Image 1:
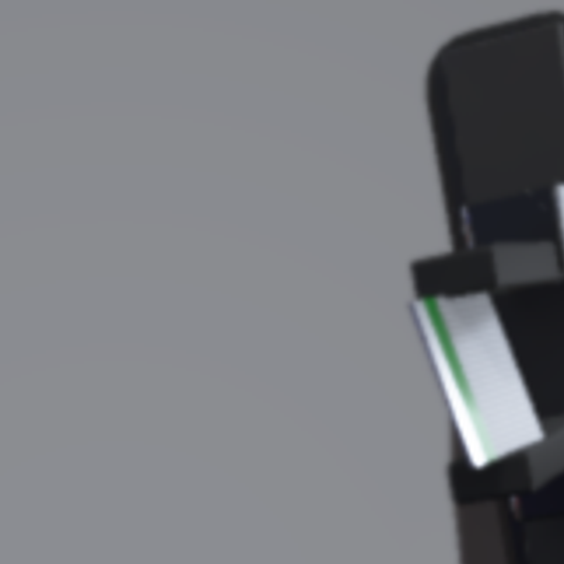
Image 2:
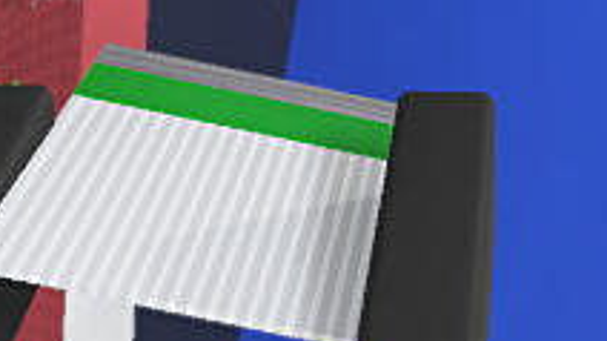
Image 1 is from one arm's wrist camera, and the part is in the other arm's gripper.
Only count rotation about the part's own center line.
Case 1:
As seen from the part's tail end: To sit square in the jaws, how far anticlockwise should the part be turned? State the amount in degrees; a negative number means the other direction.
12
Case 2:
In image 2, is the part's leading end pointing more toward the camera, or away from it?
Away
